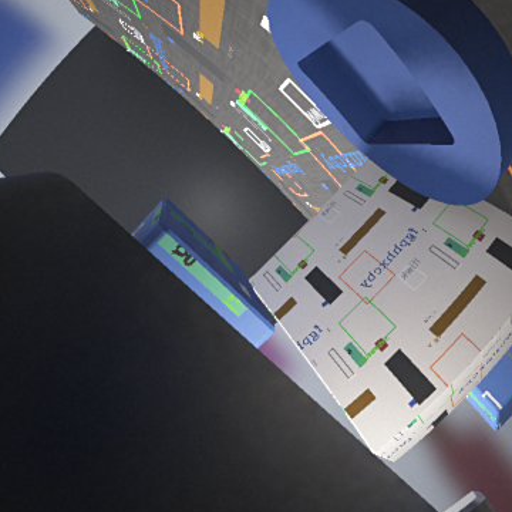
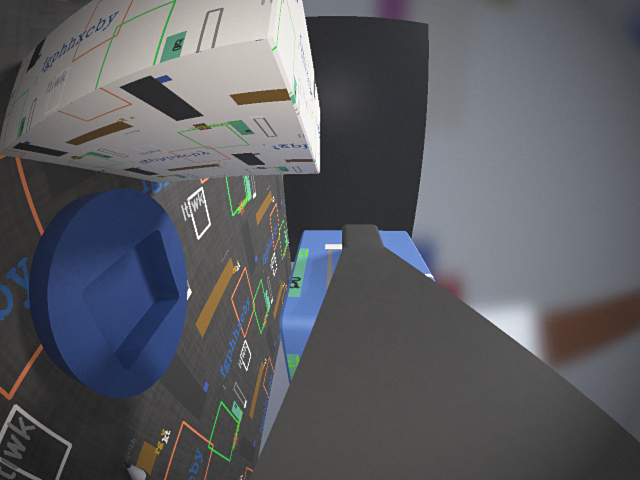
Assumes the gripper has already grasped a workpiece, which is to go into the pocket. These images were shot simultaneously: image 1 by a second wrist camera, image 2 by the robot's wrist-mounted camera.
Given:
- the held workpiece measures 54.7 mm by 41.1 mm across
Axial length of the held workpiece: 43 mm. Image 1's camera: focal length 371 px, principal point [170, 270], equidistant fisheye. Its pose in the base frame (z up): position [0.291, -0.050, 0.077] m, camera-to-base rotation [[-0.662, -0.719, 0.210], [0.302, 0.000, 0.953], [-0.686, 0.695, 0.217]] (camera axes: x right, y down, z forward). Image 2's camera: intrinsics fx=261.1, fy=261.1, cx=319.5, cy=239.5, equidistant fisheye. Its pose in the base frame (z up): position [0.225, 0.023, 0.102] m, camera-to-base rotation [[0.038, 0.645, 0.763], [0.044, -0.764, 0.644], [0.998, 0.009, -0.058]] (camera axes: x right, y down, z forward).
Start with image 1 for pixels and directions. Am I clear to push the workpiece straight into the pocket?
Yes. It's lined up and straight, so slide it straight in.
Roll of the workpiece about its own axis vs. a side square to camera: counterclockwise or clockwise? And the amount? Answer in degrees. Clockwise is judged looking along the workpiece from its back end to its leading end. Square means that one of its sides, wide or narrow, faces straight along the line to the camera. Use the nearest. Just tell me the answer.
15 degrees clockwise
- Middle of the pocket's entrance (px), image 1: [366, 94]
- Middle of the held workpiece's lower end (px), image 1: [213, 251]
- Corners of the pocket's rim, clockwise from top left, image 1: [295, 63], [364, 17], [458, 145], [365, 144]
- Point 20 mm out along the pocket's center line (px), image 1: [328, 134]
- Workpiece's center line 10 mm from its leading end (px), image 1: [190, 274]
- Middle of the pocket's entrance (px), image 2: [140, 296]
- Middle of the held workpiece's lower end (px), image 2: [297, 311]
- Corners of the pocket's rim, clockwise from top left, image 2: [79, 292], [159, 227], [180, 297], [127, 372]
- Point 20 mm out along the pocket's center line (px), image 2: [174, 301]
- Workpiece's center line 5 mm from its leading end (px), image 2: [311, 311]
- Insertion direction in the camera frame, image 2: [-1.00, -0.01, 0.06]
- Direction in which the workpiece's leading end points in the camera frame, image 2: [-1.00, 0.00, 0.05]
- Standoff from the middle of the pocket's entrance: 72 mm
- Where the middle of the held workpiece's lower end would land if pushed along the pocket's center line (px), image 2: [140, 296]
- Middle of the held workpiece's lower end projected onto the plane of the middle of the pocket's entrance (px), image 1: [367, 95]
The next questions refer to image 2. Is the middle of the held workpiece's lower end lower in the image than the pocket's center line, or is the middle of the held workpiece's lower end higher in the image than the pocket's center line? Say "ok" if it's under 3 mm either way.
ok
